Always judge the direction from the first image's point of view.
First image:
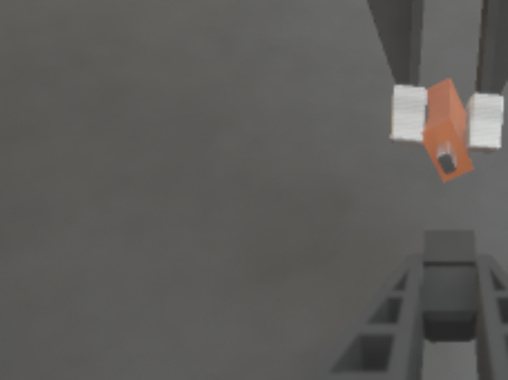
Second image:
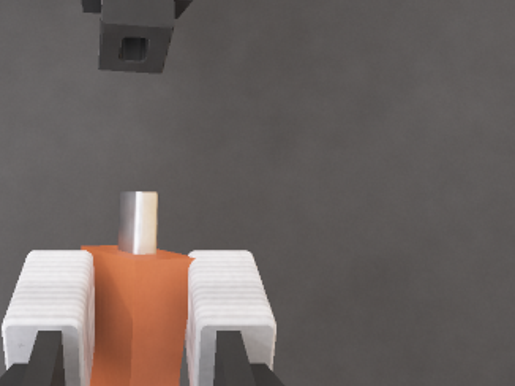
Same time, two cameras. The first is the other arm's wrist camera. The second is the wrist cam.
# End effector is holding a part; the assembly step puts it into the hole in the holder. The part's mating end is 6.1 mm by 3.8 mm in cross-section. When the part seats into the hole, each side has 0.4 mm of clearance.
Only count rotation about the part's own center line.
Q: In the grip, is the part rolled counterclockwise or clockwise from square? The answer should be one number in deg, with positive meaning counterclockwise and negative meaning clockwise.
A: 31.2
